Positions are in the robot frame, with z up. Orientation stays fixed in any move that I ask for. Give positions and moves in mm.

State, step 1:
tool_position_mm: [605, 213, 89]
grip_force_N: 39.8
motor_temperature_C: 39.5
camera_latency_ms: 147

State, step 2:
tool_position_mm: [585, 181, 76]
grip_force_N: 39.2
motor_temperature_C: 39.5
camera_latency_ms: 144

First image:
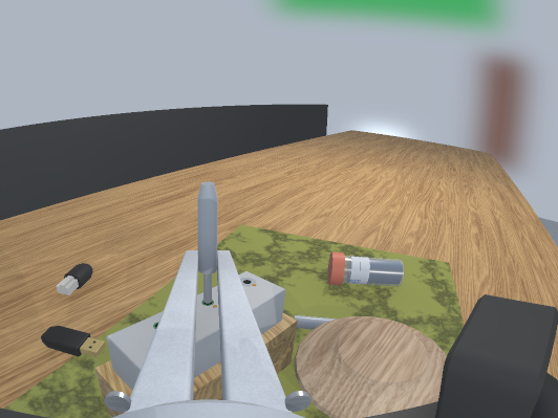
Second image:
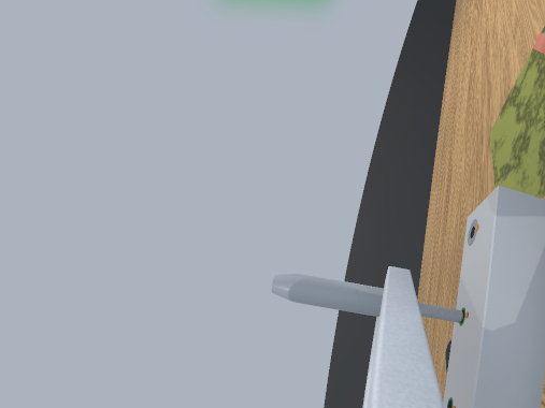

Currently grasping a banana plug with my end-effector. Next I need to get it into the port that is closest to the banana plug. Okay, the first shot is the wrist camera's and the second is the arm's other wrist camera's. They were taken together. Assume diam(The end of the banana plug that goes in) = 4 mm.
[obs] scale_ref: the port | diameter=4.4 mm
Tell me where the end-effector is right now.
[585, 181, 76]
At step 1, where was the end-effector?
[605, 213, 89]
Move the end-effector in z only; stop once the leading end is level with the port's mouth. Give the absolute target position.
[585, 181, 76]
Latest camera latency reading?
144 ms
